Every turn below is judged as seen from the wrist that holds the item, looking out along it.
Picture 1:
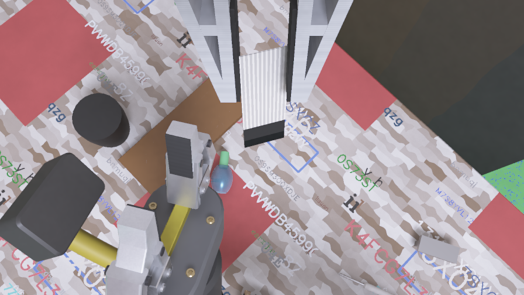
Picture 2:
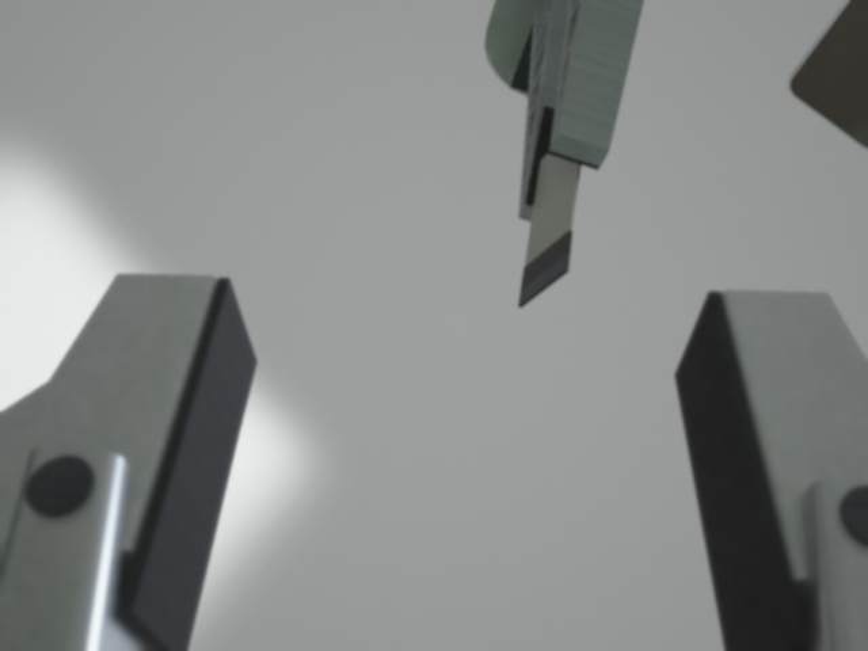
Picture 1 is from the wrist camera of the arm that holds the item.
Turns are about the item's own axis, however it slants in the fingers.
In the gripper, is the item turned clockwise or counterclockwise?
Counterclockwise
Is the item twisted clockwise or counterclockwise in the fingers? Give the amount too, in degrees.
Counterclockwise, 18°
